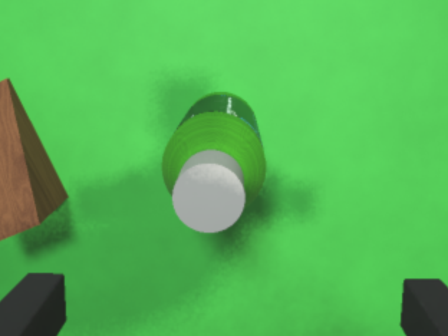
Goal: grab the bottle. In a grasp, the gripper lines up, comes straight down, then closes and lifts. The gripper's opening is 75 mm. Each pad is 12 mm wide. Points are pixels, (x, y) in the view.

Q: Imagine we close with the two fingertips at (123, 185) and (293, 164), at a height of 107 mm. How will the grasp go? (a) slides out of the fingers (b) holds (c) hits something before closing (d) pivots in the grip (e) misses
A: b
